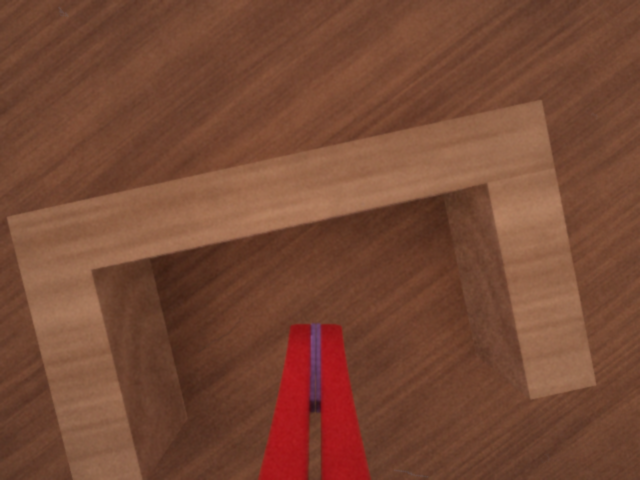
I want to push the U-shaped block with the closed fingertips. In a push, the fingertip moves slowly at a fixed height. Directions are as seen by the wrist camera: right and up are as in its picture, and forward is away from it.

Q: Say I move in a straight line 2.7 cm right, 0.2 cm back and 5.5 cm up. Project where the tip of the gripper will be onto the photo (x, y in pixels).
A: [403, 150]

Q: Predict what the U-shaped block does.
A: It slides, and turns counterclockwise by about 10° (seen from above).
